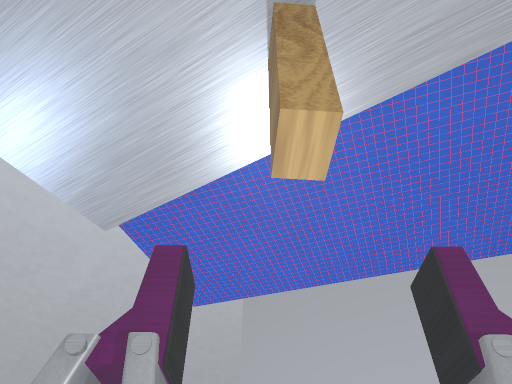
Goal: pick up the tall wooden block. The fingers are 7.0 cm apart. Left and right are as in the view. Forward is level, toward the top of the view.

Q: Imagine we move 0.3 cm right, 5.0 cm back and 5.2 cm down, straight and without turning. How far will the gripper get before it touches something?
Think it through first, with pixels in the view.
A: Path of the gripper's tip: [305, 267] to [294, 234]
Height above the table: 17.9 cm to 12.7 cm
Nothing is in the way.
Answer: All the way

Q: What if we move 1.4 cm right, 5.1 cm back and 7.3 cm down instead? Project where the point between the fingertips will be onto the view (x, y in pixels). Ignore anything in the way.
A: [311, 206]

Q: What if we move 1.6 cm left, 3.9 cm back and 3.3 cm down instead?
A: [254, 252]
